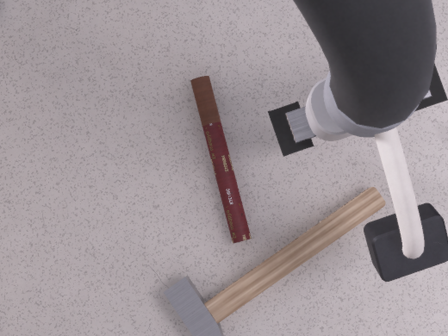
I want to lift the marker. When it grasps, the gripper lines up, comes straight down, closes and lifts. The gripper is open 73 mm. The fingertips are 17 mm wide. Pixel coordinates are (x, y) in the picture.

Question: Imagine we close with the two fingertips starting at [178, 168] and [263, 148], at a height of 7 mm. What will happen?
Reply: It's held firmly, and lifts cleanly.
